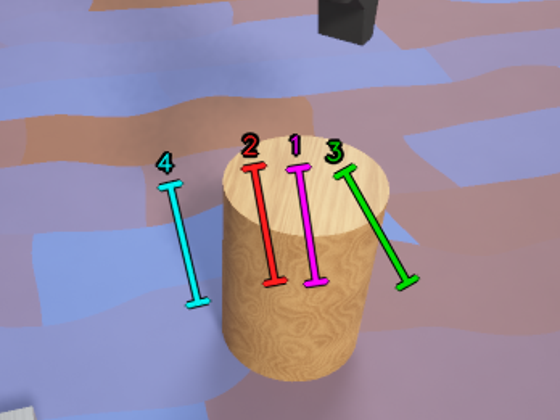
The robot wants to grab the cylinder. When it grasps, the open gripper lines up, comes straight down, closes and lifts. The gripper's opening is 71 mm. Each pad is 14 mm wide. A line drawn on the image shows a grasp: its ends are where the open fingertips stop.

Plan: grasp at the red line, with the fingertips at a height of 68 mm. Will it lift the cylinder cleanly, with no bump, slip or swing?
Yes
